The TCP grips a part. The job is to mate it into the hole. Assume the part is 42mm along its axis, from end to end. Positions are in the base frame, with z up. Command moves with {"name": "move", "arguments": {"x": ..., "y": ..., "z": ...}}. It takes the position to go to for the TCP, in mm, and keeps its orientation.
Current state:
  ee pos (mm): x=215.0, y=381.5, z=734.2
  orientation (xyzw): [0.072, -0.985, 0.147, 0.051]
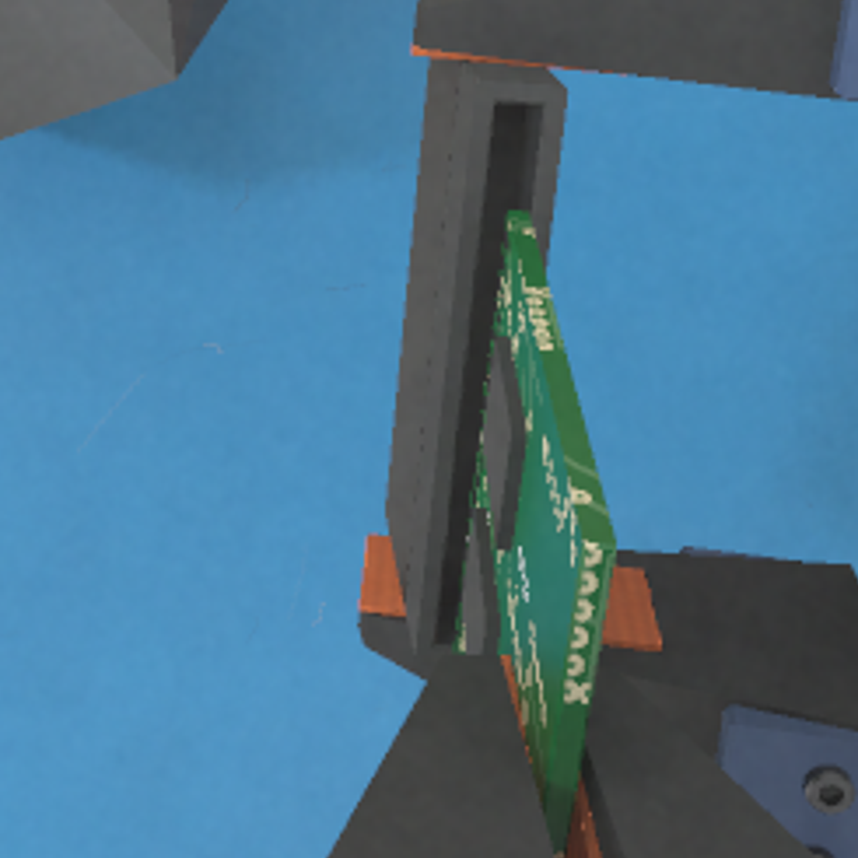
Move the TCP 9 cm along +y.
{"name": "move", "arguments": {"x": 215.0, "y": 471.5, "z": 734.2}}

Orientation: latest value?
[0.072, -0.985, 0.147, 0.051]
